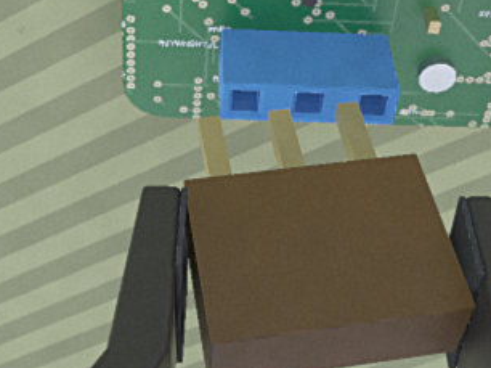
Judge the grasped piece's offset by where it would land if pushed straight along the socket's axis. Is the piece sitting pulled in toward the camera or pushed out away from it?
Pulled in toward the camera, 9 mm.
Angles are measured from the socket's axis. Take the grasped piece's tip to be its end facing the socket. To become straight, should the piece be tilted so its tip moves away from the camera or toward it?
It should be tilted so its tip moves away from the camera.
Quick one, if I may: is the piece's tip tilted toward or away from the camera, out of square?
Toward
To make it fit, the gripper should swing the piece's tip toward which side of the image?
Right
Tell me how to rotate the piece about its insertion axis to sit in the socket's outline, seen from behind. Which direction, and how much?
Clockwise, 2 degrees
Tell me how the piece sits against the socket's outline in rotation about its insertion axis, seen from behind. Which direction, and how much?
Counterclockwise, 2 degrees
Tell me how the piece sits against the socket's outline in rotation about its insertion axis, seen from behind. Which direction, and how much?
Counterclockwise, 2 degrees
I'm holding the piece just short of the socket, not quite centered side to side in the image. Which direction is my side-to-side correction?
Rightward.
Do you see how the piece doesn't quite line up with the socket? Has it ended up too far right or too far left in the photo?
It's ended up too far left.
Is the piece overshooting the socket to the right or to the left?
left
